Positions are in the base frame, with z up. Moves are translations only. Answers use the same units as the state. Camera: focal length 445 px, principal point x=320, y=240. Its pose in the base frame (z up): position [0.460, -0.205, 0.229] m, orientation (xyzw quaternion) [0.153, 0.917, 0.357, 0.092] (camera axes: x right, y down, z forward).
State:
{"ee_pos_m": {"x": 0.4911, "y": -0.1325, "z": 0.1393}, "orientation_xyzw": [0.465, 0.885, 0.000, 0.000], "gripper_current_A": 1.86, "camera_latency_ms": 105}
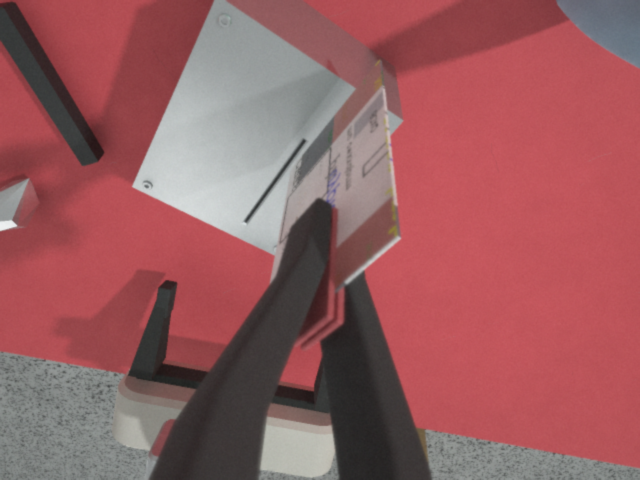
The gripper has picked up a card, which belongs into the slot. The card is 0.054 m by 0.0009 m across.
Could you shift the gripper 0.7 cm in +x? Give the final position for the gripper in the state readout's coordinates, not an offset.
{"x": 0.4981, "y": -0.1325, "z": 0.1393}
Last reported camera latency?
105 ms
